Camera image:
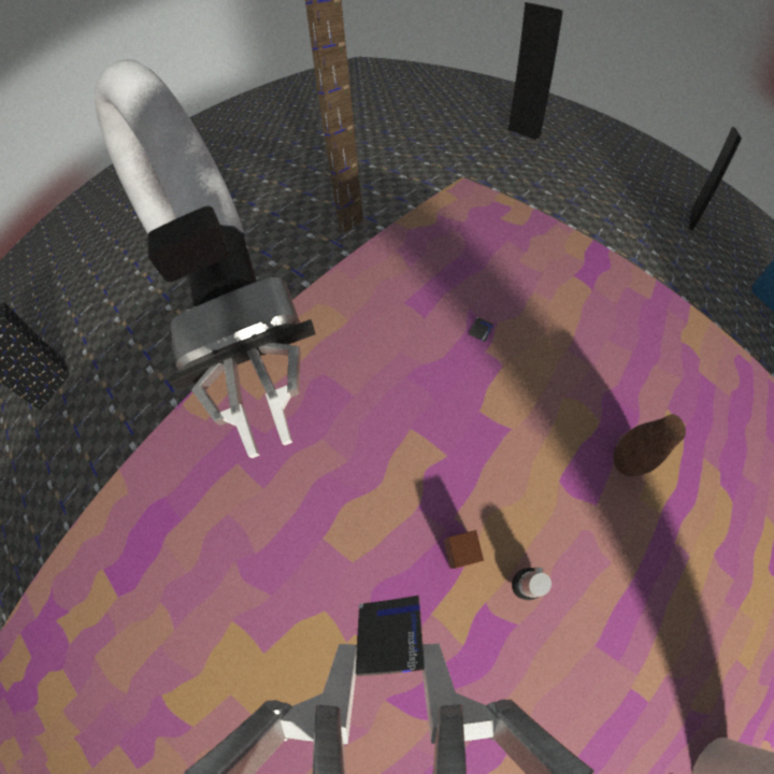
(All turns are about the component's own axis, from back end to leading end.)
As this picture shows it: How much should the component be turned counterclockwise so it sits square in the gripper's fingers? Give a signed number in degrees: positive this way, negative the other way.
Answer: -15.3
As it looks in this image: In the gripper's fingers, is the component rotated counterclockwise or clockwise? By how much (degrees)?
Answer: 15.3° counterclockwise
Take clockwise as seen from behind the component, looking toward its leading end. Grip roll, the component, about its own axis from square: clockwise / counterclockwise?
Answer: counterclockwise
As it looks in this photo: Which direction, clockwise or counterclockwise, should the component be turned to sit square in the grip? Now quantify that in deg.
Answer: 15.3° clockwise
